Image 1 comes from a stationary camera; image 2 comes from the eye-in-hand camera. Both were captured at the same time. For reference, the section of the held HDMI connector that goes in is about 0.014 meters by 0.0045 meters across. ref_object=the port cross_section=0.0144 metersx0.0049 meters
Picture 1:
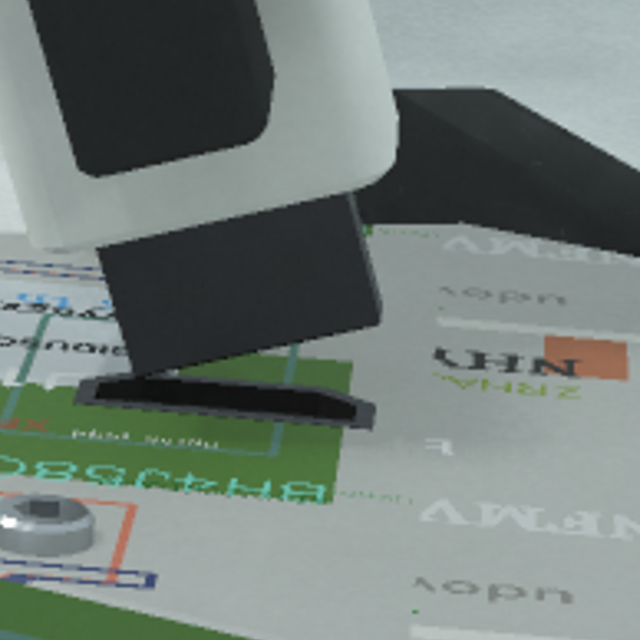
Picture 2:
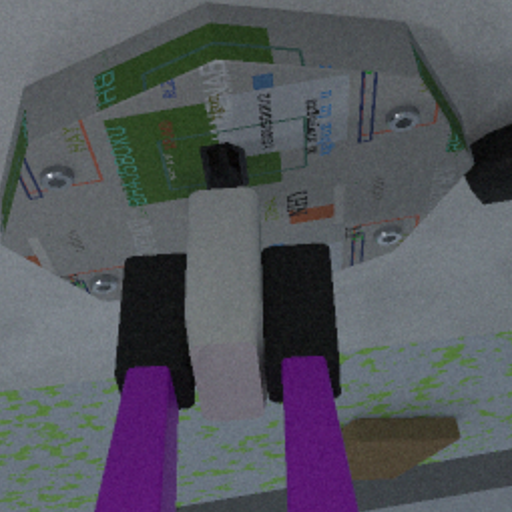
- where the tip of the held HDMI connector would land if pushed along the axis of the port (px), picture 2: (225, 175)

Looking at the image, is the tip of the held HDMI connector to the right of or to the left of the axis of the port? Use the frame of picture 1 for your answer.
right
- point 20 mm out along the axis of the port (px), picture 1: (252, 43)

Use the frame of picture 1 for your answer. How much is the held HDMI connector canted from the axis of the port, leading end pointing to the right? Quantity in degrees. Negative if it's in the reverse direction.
18.5

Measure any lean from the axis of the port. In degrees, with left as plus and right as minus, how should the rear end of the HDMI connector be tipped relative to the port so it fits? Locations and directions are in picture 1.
-18.5°
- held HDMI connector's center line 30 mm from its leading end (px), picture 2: (228, 336)
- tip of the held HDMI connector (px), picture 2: (228, 195)

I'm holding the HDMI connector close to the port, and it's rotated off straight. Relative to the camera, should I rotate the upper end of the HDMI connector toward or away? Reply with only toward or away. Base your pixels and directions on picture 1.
away

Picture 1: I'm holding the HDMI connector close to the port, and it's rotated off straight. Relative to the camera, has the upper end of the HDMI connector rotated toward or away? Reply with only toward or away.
toward
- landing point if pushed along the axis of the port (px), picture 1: (255, 401)
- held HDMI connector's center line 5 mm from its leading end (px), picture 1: (237, 255)
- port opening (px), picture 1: (227, 398)
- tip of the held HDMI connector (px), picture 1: (260, 337)
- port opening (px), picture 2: (225, 170)

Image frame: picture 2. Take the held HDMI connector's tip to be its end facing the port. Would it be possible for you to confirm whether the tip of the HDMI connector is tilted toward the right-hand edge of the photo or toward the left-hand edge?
It is tilted toward the right-hand edge.

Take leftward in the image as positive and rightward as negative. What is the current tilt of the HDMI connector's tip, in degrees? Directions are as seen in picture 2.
-6.7°
